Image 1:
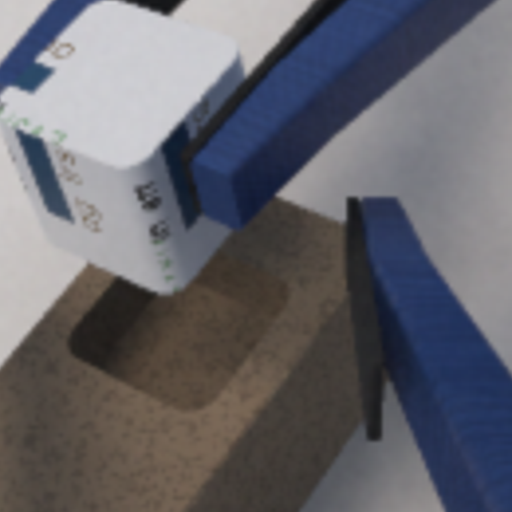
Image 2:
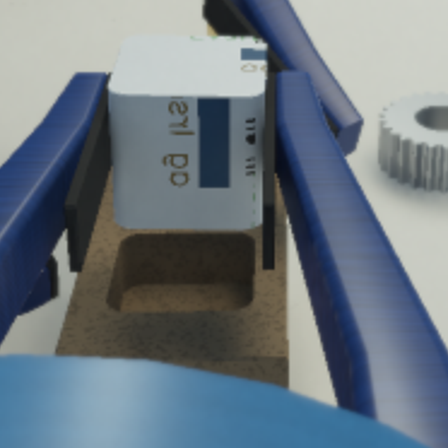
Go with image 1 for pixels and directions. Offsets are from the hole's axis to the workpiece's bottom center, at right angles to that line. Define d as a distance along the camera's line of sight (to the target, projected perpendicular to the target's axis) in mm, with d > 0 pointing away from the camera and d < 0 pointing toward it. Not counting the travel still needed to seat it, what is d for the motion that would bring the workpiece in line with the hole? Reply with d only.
-4.2
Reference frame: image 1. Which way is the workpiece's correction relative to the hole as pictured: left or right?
Left
